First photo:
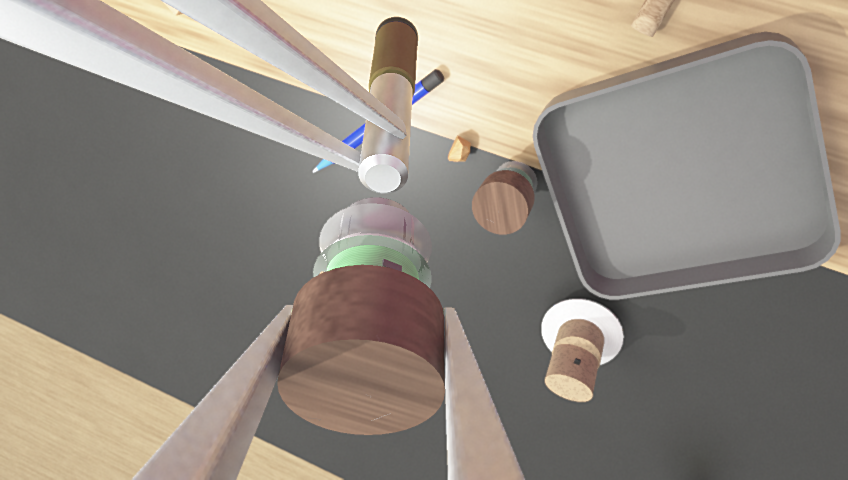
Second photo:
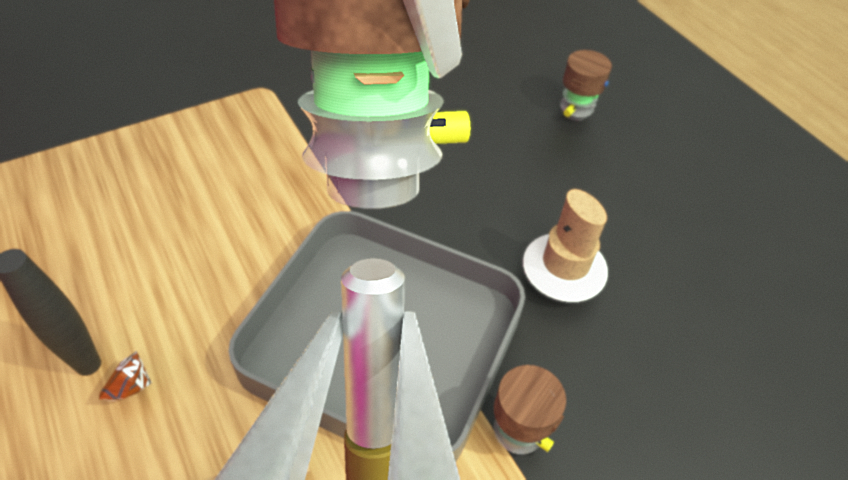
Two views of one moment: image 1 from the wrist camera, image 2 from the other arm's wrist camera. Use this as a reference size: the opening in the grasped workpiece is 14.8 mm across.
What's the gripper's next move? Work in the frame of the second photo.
It's lined up and straight, so guide it straight on.
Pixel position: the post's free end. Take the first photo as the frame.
[382, 178]
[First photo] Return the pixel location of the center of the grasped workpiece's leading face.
[377, 224]
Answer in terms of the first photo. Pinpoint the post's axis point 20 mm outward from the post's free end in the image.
[377, 227]
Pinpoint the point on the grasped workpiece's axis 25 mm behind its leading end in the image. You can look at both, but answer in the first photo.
[370, 297]
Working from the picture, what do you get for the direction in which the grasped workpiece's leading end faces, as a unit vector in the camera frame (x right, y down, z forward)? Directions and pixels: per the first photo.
[0.01, -0.68, 0.73]
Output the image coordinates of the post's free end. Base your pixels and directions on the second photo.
[372, 269]
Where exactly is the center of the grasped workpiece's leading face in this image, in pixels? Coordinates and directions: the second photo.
[373, 190]
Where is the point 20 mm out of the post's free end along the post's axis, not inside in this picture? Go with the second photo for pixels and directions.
[371, 185]
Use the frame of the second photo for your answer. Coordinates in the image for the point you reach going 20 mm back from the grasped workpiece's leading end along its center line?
[371, 94]
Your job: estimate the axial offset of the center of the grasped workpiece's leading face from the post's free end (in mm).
18.9
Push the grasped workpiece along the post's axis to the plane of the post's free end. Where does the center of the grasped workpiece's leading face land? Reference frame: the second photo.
[374, 269]
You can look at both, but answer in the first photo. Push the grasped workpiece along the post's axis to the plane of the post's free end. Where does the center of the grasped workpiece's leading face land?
[382, 179]
